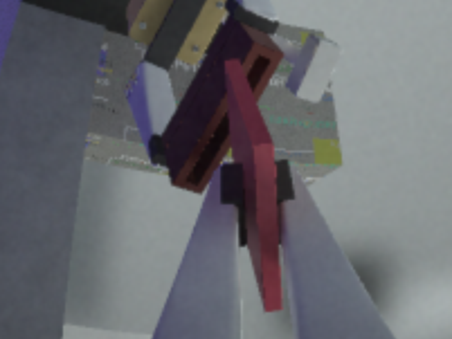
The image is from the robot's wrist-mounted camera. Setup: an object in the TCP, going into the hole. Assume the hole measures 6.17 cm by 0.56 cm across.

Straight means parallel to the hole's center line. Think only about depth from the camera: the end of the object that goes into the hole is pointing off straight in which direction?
Away from the camera
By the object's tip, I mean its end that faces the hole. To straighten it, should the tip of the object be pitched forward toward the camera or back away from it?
The tip should be pitched forward toward the camera.
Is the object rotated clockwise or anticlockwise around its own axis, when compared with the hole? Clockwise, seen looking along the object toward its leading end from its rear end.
Anticlockwise
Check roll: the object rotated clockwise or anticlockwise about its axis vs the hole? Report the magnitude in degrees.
Anticlockwise, 31°
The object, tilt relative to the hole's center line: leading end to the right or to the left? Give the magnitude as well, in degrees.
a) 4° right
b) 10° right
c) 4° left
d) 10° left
a
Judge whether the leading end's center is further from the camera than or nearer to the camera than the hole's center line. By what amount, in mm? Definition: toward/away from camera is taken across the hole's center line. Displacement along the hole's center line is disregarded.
Further, 3 mm
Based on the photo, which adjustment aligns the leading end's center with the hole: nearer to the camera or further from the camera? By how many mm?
Nearer, 3 mm
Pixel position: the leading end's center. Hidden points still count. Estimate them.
(237, 133)
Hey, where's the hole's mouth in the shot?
(226, 124)
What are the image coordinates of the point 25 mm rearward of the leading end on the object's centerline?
(246, 165)
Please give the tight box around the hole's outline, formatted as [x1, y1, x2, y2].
[184, 54, 271, 185]
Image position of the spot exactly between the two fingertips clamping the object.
(255, 185)
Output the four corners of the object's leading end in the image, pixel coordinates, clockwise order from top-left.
(224, 60), (238, 59), (248, 197), (235, 198)
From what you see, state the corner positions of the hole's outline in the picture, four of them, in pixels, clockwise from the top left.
(258, 54), (271, 59), (197, 185), (184, 181)
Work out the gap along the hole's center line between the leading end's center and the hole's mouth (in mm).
5 mm
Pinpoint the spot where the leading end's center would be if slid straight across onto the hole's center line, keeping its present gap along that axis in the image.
(229, 130)
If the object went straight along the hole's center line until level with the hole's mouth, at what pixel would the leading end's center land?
(234, 127)
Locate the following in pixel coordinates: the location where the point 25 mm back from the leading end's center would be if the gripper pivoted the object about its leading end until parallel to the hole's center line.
(253, 168)
